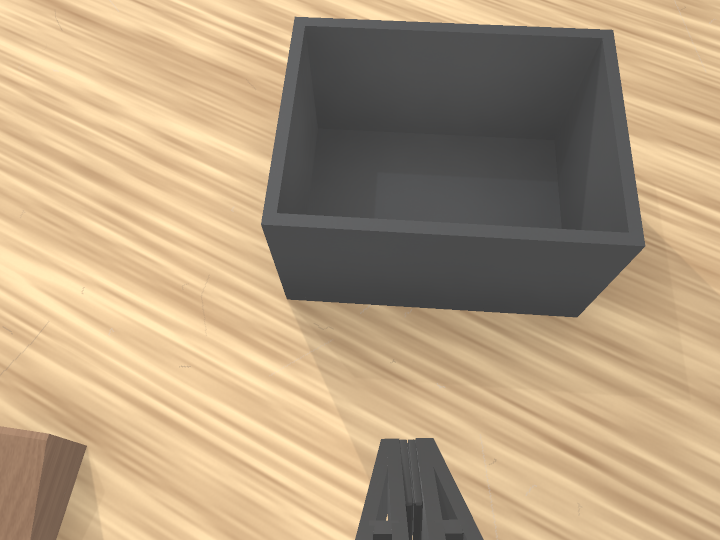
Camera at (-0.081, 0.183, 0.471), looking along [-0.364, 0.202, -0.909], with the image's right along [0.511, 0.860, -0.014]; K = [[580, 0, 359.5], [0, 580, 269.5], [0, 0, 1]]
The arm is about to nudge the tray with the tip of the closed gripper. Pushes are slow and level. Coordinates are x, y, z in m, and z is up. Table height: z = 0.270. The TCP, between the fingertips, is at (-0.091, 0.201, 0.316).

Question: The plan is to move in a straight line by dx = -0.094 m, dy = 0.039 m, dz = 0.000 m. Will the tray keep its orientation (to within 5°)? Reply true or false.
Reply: false
